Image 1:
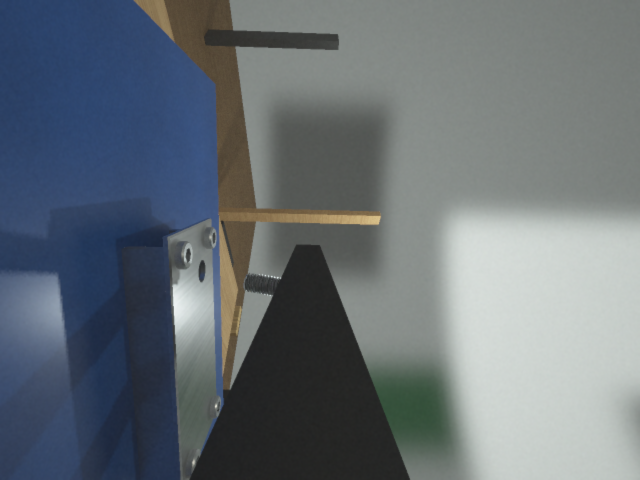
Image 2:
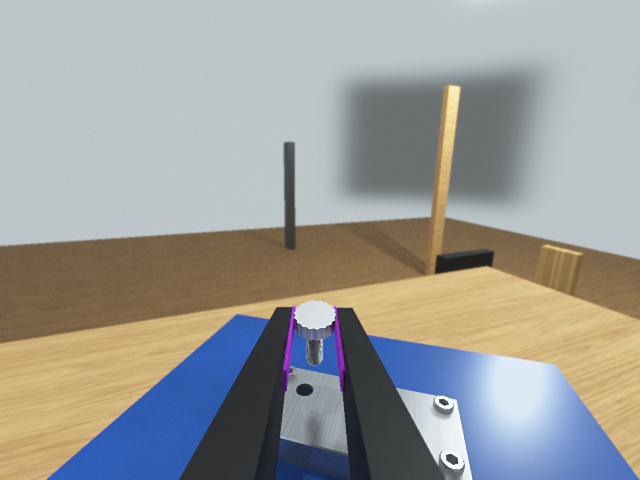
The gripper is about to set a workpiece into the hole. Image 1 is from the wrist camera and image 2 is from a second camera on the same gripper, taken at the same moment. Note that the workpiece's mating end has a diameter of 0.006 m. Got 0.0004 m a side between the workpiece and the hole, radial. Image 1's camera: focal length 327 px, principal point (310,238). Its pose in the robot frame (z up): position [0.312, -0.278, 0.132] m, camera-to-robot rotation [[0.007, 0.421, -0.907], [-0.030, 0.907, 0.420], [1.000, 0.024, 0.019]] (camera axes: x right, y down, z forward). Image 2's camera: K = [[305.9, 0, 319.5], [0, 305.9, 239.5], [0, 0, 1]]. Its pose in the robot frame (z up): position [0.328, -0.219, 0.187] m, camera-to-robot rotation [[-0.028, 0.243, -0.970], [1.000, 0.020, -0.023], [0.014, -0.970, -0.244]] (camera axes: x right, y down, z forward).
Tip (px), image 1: (247,281)
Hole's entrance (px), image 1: (202,271)
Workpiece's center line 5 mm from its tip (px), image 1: (262,284)
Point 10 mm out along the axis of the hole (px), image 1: (235,271)
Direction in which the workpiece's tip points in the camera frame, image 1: [-0.97, -0.14, 0.20]
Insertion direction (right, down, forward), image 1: [-1.00, -0.02, -0.02]
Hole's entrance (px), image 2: (304,389)
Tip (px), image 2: (314,359)
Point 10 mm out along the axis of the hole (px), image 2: (304,367)
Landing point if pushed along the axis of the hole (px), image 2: (314,389)
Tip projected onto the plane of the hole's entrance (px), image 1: (203,280)

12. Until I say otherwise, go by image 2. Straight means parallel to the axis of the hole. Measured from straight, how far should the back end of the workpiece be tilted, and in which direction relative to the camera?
14°, away from the camera

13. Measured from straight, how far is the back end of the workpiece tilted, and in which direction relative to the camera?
14°, toward the camera

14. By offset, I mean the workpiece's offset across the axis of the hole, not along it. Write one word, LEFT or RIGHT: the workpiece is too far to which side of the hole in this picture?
RIGHT

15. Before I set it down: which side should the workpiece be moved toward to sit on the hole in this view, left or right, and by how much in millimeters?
Left, 4 millimeters
